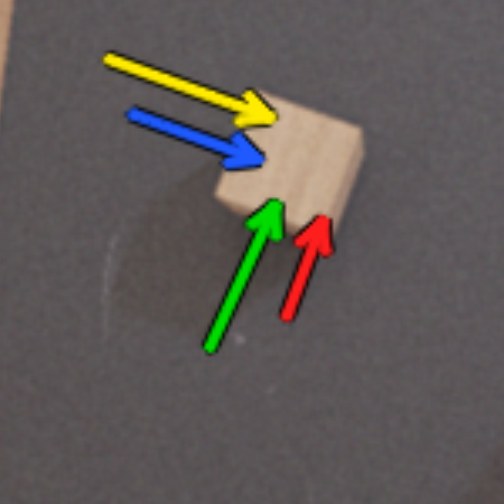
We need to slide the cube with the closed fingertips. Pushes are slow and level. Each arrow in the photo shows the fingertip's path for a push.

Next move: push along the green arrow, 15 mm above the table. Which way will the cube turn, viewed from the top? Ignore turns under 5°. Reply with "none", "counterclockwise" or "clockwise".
none
